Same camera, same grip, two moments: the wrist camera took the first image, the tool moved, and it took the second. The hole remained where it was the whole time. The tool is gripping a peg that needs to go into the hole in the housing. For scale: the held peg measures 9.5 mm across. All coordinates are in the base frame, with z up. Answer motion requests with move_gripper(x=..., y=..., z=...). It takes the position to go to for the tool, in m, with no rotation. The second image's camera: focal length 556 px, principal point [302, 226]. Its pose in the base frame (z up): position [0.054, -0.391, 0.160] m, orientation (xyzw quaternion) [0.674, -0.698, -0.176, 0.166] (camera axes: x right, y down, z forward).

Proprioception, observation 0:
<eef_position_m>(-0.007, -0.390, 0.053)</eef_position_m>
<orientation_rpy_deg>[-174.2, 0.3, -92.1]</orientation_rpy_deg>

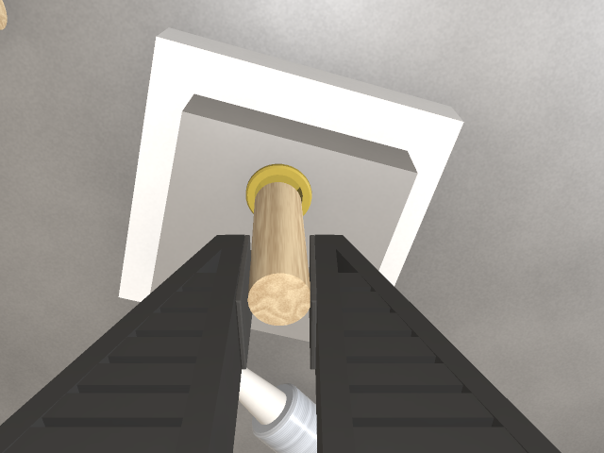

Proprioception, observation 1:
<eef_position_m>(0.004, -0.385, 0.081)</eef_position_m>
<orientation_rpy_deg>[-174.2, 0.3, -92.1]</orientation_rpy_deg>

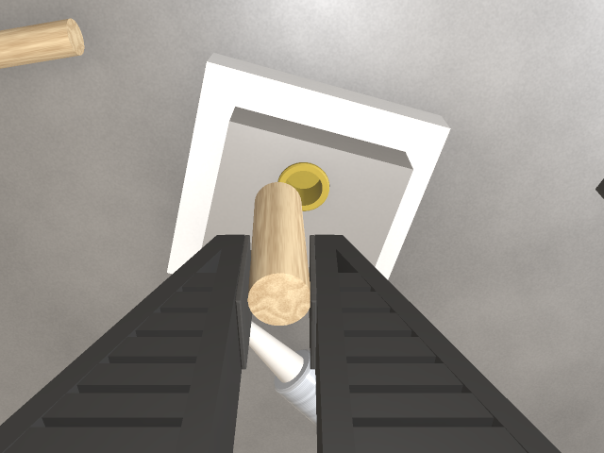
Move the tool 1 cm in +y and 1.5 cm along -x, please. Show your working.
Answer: Now at (0.004, -0.385, 0.081)
Move by (-0.015, 0.010, 0.000)
x: 0.004 - 0.015 = -0.011
y: -0.385 + 0.010 = -0.375
z: 0.081 + 0.000 = 0.081
=> move_gripper(x=-0.011, y=-0.375, z=0.081)
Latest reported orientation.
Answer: [-174.2, 0.3, -92.1]
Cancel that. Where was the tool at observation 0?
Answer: (-0.007, -0.390, 0.053)
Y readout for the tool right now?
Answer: -0.385 m
